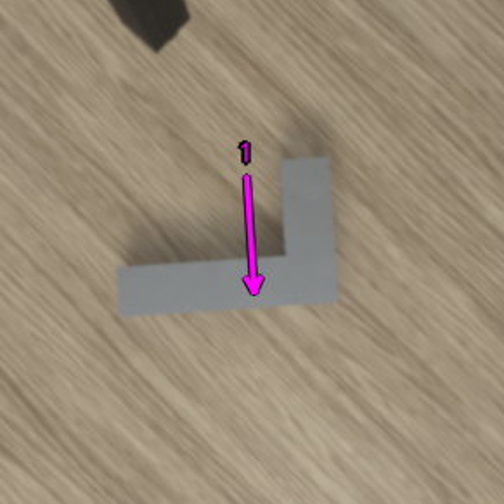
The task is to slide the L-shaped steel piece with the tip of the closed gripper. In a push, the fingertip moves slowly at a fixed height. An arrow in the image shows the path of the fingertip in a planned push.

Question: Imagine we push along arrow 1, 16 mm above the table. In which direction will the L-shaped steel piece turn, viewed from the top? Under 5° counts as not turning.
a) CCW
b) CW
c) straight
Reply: c
